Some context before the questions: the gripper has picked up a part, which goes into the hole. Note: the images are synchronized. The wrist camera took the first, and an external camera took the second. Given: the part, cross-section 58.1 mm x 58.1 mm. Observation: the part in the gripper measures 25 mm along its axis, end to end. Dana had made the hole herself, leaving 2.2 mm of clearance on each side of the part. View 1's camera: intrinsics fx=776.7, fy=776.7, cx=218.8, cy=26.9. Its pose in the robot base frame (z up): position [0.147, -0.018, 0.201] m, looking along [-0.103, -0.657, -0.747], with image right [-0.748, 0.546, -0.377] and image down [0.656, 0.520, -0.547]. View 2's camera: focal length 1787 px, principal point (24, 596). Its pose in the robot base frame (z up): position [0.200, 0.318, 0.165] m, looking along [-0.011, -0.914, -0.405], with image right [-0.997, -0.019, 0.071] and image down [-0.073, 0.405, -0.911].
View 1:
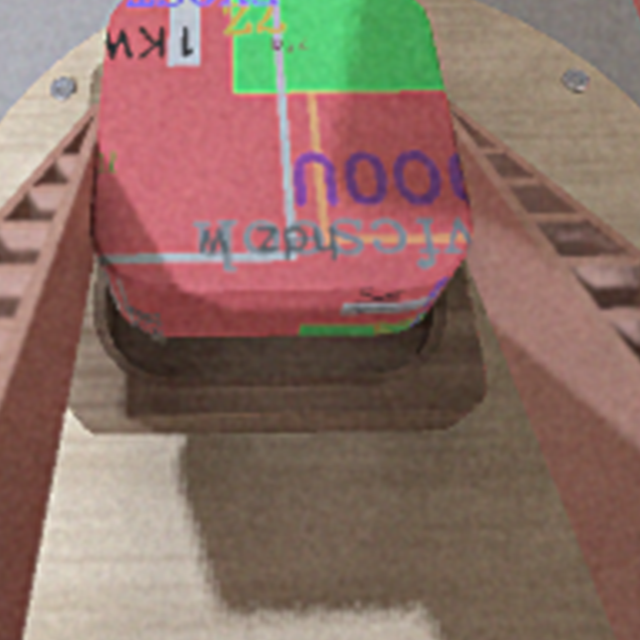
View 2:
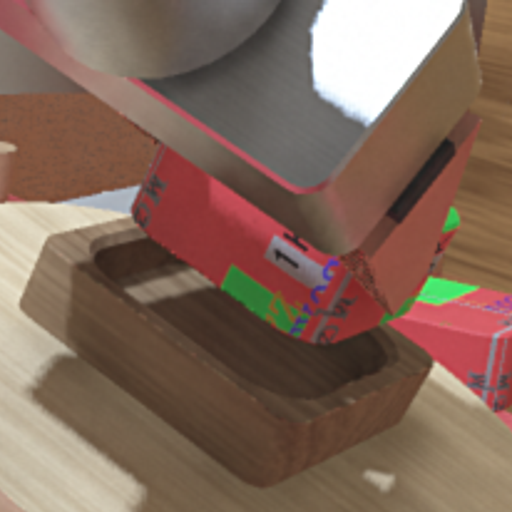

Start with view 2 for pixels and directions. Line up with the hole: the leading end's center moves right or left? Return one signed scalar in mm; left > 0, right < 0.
+0.7
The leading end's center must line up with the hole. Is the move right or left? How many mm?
Left, 0.7 mm
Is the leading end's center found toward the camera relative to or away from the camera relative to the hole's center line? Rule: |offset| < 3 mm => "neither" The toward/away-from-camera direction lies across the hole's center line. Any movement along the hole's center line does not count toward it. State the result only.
neither
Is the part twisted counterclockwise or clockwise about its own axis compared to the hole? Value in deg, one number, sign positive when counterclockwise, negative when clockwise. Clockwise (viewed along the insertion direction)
0
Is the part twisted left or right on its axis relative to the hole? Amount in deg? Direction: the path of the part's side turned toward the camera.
0°
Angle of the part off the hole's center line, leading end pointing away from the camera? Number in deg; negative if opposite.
0
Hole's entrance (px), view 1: (264, 208)
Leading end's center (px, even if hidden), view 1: (268, 178)
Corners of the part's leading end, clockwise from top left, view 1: (128, 58), (394, 54), (443, 329), (109, 334)
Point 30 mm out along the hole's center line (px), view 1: (271, 136)
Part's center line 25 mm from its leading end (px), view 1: (274, 112)
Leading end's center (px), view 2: (271, 261)
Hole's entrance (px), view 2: (247, 301)
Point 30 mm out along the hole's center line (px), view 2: (304, 190)
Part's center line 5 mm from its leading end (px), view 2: (281, 243)
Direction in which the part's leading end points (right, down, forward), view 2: [-0.36, 0.74, 0.57]
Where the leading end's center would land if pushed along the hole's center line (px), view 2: (250, 301)
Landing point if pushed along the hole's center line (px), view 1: (266, 202)
